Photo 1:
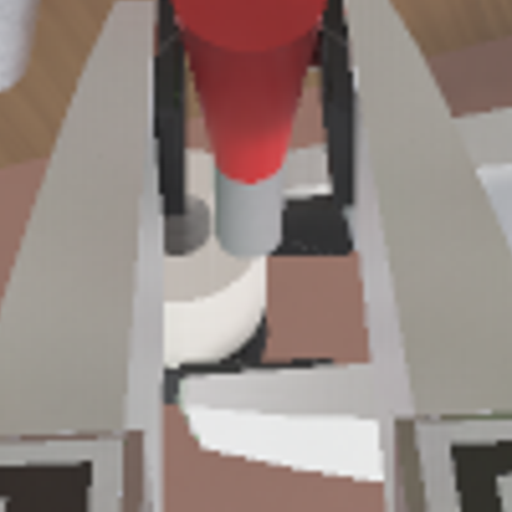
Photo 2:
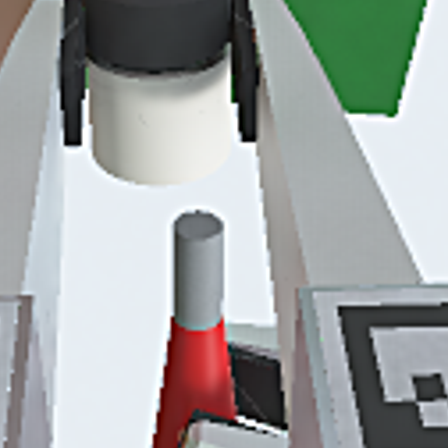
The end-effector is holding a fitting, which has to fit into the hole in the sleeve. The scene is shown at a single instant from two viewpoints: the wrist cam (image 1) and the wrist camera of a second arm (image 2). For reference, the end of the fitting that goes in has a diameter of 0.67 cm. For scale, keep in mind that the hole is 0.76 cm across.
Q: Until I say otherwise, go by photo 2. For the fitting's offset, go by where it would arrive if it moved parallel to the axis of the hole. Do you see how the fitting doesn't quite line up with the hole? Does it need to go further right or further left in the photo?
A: It needs to go further left.

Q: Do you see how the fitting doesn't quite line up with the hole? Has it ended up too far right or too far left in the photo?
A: It's ended up too far right.

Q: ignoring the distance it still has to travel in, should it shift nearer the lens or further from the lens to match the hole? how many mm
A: further from the lens, 7.8 mm
